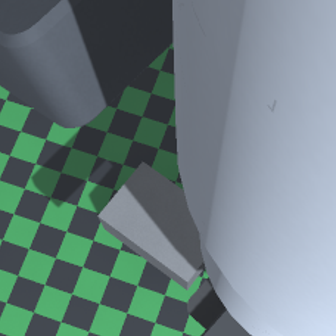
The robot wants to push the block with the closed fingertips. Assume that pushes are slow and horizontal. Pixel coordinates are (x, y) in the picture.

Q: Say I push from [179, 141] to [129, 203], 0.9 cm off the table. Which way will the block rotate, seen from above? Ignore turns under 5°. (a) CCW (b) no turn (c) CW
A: a
